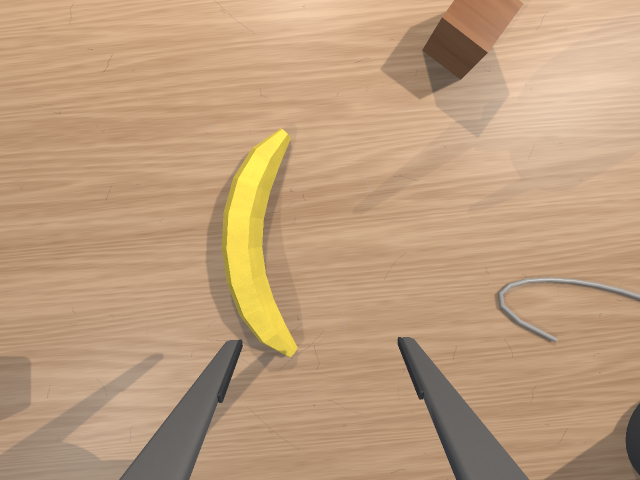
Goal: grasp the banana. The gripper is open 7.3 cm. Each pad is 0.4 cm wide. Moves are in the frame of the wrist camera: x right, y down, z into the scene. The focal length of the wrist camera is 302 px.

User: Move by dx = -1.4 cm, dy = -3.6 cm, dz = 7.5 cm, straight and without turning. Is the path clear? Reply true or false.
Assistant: false
